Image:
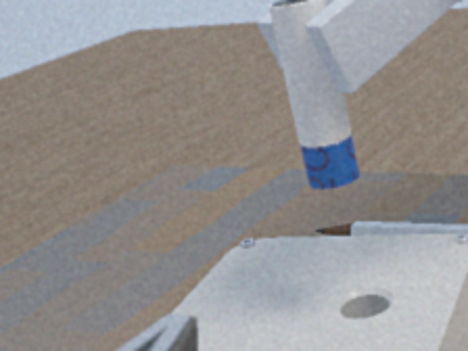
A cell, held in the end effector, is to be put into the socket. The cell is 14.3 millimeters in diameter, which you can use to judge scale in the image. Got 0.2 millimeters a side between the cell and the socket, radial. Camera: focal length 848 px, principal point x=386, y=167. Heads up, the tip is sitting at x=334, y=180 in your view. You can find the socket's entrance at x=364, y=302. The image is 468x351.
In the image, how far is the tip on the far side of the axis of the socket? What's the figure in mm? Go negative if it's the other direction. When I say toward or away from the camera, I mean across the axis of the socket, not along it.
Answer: -1.2
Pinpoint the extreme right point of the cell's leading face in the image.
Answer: x=360, y=175
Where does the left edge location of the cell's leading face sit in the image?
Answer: x=309, y=185
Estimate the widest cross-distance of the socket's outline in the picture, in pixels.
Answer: 50 px
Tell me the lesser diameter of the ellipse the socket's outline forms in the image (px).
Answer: 25 px
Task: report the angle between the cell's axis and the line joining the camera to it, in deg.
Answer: 71°
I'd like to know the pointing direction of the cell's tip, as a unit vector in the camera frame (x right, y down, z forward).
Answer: [0.18, 0.93, 0.32]
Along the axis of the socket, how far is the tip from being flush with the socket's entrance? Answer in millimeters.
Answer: 39.7 mm
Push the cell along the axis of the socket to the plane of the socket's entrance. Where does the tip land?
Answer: x=359, y=306
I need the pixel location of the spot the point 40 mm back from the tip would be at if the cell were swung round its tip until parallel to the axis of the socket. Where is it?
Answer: x=307, y=38
